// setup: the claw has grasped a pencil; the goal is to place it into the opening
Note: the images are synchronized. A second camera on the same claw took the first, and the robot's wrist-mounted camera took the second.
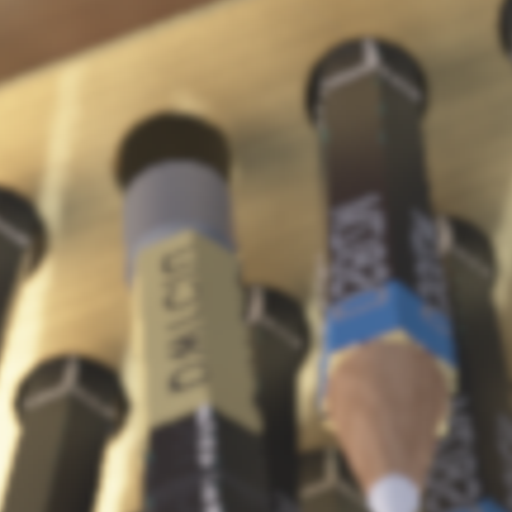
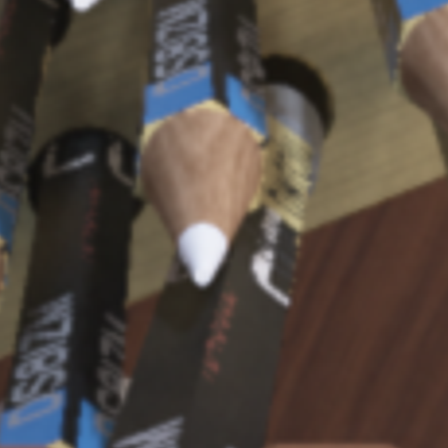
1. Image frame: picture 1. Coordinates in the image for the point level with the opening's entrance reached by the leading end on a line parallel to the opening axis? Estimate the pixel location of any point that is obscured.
[182, 172]
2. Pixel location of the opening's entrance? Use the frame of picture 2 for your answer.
[274, 109]
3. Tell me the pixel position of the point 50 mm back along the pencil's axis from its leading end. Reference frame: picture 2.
[219, 333]
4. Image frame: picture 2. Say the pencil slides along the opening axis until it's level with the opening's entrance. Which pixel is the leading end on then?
[267, 105]
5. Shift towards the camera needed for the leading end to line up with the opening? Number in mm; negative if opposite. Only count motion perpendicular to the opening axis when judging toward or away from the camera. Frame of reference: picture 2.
0
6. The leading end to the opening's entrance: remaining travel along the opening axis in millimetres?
7 mm
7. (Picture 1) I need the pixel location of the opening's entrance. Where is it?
[175, 167]
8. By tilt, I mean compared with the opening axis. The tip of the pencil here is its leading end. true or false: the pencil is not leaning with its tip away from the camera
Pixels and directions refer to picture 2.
false
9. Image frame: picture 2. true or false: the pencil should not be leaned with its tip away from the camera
true
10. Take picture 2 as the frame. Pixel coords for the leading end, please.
[270, 134]
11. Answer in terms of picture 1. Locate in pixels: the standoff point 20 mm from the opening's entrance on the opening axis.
[160, 268]
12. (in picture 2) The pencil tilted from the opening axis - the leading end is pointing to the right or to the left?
right
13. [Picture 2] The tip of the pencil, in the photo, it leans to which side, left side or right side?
right
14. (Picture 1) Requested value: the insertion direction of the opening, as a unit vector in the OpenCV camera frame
[-0.08, -0.37, 0.93]
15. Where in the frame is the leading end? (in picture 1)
[178, 204]
